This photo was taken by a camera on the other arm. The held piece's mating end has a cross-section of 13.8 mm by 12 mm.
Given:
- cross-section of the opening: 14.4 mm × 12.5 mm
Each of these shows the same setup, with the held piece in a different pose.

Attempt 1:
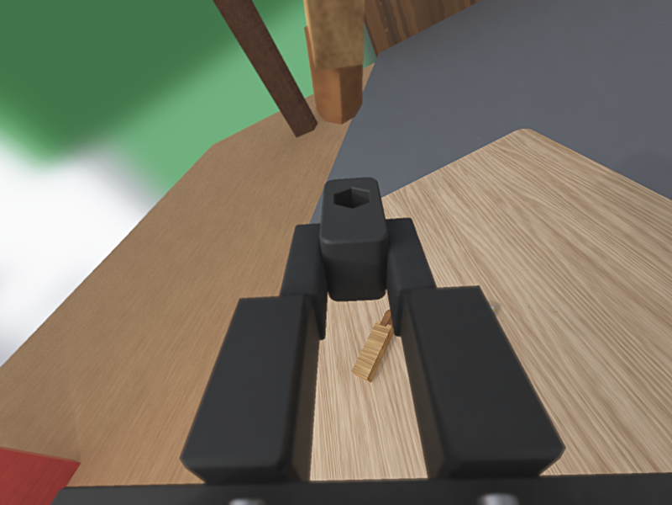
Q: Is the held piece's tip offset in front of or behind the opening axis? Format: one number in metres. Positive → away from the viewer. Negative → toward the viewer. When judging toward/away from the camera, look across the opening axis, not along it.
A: -0.0051
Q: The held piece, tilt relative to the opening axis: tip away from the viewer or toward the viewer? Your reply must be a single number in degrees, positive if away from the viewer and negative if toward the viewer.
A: 19
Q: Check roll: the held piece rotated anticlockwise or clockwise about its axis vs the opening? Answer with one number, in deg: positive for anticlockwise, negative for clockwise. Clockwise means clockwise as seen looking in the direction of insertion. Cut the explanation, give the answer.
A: 7
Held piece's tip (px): (338, 113)
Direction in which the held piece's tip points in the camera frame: [0.06, 0.49, 0.87]

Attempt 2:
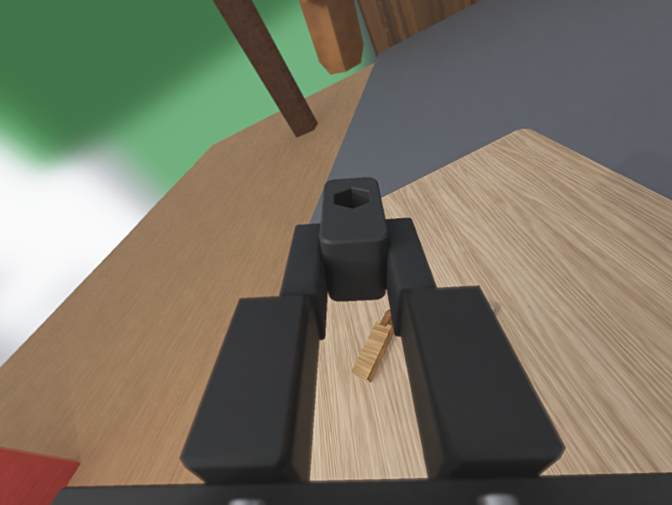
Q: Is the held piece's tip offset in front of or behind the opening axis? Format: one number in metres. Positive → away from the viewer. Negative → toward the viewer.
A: 0.0020
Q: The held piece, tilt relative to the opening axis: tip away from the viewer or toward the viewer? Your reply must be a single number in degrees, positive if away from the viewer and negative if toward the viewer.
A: 8
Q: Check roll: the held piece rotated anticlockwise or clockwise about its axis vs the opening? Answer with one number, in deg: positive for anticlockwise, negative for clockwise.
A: 0
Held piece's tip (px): (345, 66)
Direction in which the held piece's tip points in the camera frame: [0.31, 0.62, 0.72]

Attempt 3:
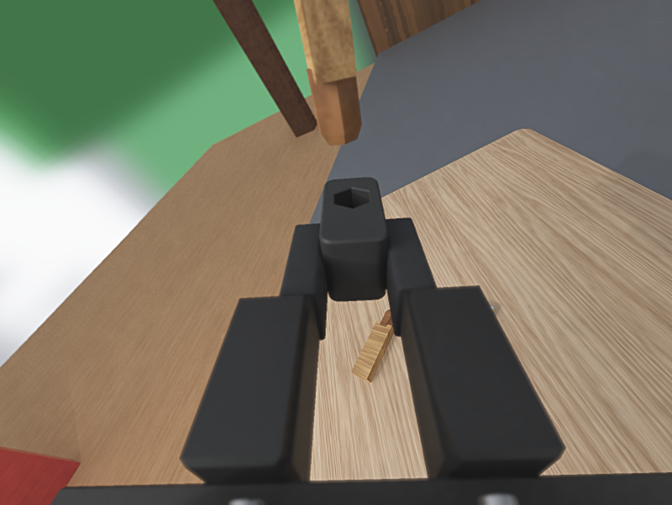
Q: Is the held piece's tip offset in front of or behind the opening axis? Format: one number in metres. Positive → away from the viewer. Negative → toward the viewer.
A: -0.0022
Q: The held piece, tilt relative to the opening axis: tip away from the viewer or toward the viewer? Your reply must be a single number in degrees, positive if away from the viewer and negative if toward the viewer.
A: -5
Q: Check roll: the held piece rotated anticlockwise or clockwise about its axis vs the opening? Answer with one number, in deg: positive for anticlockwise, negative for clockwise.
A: 11
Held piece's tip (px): (341, 140)
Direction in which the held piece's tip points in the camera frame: [0.17, 0.79, 0.59]

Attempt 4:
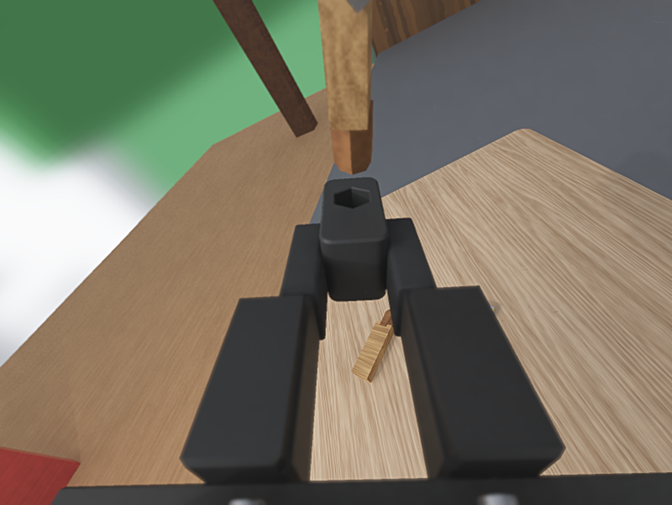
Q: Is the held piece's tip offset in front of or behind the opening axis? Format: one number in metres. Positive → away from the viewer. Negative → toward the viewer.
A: 0.0012
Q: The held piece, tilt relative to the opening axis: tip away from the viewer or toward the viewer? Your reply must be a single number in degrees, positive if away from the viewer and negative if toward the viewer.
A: 6
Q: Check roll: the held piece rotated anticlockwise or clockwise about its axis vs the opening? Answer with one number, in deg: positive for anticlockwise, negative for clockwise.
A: -8
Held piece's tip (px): (353, 166)
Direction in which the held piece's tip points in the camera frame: [0.06, 0.67, 0.74]

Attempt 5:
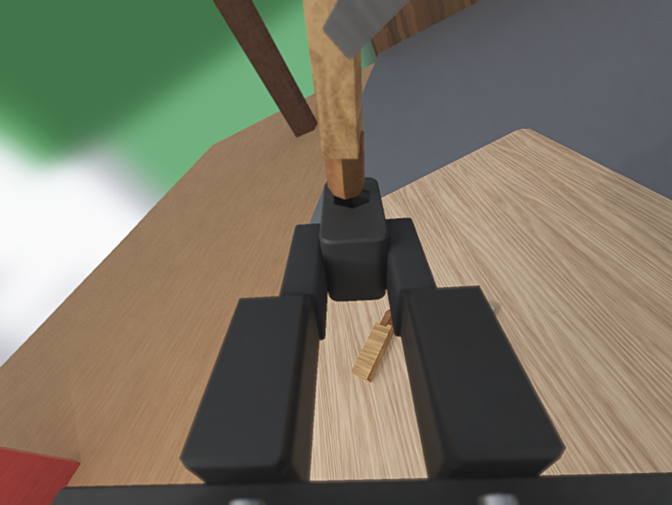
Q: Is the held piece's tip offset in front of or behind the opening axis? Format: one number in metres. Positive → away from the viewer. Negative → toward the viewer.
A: 0.0002
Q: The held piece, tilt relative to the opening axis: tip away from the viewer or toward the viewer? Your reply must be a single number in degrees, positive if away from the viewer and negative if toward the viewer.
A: 2
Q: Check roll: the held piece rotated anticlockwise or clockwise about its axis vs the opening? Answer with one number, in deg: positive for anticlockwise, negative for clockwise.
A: -9
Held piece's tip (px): (347, 191)
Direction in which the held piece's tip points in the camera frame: [0.07, 0.72, 0.69]
